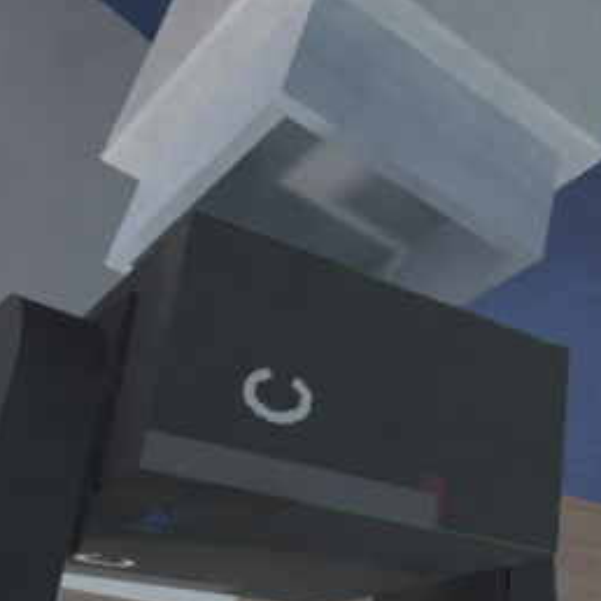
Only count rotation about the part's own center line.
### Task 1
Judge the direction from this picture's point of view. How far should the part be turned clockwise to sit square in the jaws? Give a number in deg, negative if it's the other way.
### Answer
4
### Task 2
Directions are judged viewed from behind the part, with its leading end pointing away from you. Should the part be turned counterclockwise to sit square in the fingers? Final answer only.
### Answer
No
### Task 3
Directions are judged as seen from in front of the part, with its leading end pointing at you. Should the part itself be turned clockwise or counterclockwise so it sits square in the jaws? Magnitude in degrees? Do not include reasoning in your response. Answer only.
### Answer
4° counterclockwise
